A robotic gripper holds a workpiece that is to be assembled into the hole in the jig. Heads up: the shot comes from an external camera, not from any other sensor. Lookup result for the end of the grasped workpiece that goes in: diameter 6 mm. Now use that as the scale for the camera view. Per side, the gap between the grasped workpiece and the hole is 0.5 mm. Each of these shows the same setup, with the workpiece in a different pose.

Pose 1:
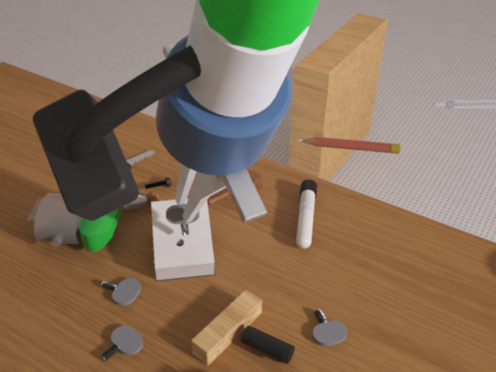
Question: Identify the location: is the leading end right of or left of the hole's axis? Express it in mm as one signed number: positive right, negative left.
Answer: +5.2
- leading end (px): (185, 233)
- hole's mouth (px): (179, 242)
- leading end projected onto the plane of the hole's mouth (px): (186, 239)

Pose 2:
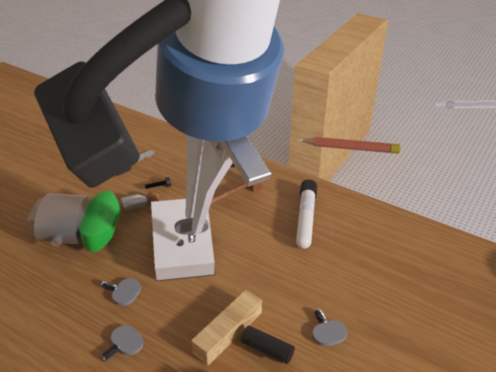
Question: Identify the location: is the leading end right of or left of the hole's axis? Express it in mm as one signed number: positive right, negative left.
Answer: +9.5
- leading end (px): (191, 240)
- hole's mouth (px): (179, 242)
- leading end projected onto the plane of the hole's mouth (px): (192, 246)

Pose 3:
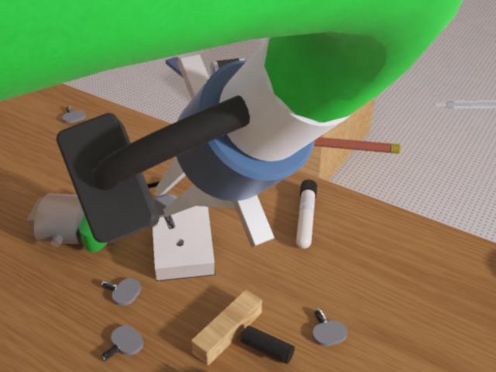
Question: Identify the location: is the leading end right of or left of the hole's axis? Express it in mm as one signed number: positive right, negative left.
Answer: -4.7
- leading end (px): (172, 227)
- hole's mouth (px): (179, 242)
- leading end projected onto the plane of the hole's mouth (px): (172, 234)

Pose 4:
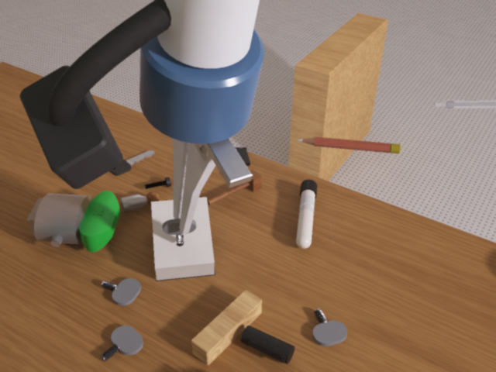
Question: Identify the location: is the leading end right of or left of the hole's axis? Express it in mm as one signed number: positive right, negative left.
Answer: +0.1
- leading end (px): (179, 240)
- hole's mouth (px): (179, 242)
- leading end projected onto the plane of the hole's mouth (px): (180, 242)
